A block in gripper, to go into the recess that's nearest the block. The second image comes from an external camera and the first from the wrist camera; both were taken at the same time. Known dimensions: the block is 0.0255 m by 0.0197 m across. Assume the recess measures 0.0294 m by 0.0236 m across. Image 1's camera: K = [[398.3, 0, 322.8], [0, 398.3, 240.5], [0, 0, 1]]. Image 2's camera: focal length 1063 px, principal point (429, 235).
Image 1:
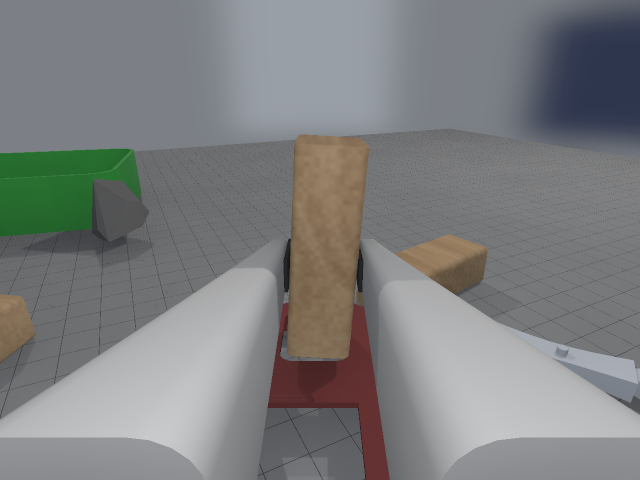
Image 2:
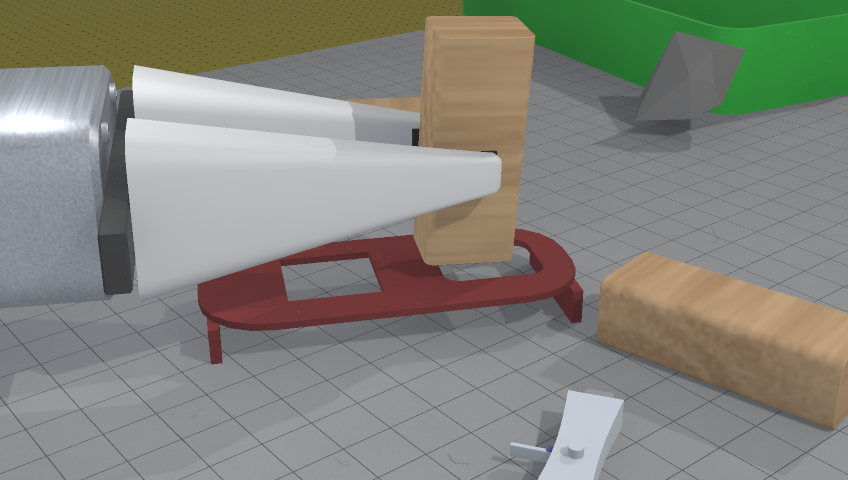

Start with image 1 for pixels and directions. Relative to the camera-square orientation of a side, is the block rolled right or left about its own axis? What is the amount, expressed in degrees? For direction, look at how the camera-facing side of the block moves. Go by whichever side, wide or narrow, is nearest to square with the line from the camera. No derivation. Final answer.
2° right

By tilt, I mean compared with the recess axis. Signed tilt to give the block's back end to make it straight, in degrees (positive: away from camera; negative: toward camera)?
-3°

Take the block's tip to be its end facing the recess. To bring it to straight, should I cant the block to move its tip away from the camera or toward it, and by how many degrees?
Tip away from the camera, 3°

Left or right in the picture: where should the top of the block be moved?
Left

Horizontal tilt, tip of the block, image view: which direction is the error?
Left

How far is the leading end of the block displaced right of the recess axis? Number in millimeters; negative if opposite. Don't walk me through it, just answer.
1.1

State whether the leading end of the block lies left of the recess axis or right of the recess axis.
right

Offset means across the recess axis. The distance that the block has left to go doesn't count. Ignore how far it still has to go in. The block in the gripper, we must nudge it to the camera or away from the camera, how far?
Away from the camera, 7.9 mm.

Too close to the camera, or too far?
Too close.
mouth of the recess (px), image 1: (314, 334)
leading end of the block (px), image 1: (318, 335)
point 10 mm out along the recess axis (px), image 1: (314, 310)
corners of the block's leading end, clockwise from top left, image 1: (292, 314), (345, 317), (349, 359), (286, 356)
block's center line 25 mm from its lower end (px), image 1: (322, 268)
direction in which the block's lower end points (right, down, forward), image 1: [-0.06, 0.94, 0.34]
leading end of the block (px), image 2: (461, 247)
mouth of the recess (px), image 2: (487, 259)
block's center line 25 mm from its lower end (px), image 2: (468, 167)
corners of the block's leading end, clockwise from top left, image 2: (411, 234), (495, 230), (514, 261), (425, 266)
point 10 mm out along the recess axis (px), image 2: (487, 228)
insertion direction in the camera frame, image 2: [0.01, 0.91, 0.41]
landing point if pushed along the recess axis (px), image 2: (461, 264)
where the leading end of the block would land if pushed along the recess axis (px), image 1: (318, 347)
